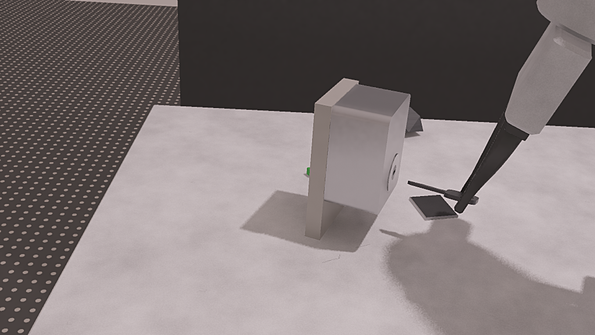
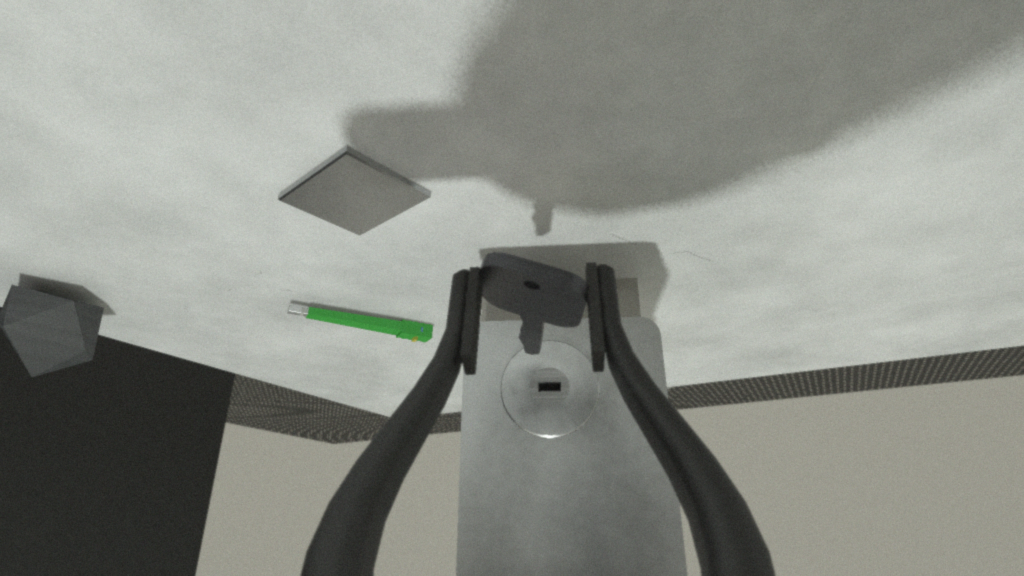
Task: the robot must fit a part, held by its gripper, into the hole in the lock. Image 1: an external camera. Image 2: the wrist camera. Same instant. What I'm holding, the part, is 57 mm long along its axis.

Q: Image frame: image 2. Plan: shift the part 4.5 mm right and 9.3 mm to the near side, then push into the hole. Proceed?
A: Not yet. Tilt the part's rear end 4 degrees left, pivoting on its tip. Roll it 18 degrees counterclockwise, as seen from its rear end. Then make that move, and push it straight in.
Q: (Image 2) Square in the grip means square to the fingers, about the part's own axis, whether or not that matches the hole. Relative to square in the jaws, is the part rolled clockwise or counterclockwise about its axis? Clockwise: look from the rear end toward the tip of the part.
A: Clockwise
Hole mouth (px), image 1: (393, 172)
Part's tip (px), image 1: (407, 182)
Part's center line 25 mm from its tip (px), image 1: (437, 190)
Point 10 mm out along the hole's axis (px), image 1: (405, 175)
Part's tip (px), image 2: (529, 350)
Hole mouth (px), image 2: (549, 386)
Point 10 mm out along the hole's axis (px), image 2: (548, 378)
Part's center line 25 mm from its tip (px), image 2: (531, 321)
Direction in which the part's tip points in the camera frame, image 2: [0.01, 0.41, 0.91]
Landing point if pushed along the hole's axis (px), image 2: (531, 361)
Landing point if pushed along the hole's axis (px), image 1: (394, 178)
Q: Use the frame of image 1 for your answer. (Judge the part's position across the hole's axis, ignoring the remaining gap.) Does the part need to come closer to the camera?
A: Yes.
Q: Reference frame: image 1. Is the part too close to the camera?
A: No.
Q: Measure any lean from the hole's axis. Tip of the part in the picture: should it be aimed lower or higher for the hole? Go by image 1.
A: lower
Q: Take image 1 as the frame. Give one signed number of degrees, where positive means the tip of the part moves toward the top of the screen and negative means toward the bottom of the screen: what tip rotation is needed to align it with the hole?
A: -2
